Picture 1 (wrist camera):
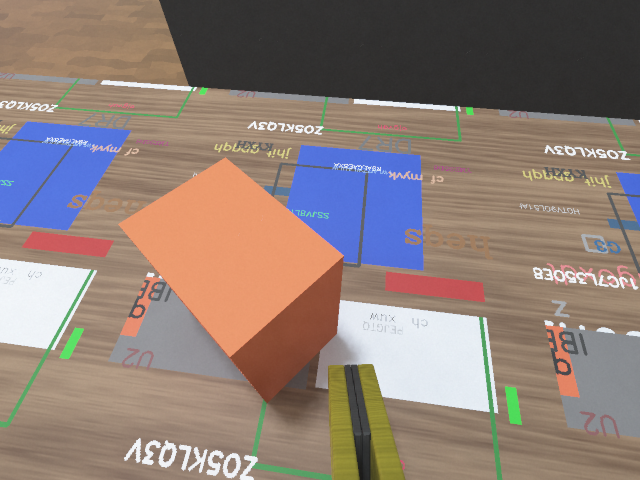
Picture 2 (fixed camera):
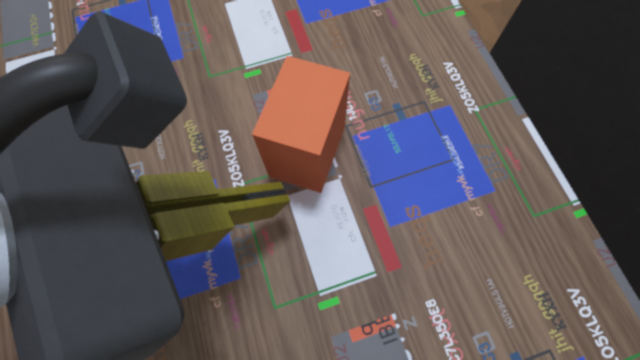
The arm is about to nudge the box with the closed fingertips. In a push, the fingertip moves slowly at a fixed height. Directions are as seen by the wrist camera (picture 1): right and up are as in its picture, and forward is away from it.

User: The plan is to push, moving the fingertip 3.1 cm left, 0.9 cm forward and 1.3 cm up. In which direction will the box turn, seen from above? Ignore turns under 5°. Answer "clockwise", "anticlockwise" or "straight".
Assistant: clockwise

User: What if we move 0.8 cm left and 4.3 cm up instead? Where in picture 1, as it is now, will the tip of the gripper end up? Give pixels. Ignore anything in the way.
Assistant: [329, 269]

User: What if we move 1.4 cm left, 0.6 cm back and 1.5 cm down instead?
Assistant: [309, 446]

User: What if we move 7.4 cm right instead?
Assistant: [561, 393]
